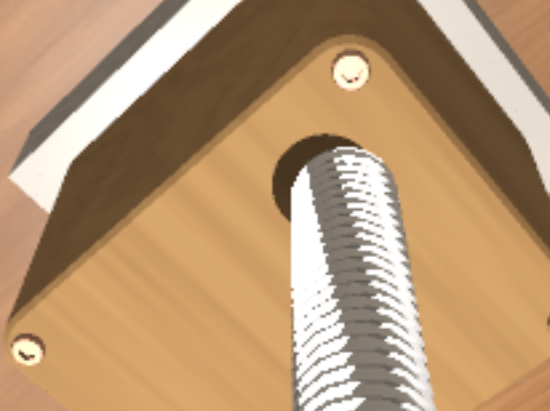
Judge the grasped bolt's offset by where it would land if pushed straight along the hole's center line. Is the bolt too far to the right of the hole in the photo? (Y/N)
Y
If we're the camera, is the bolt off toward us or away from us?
toward us
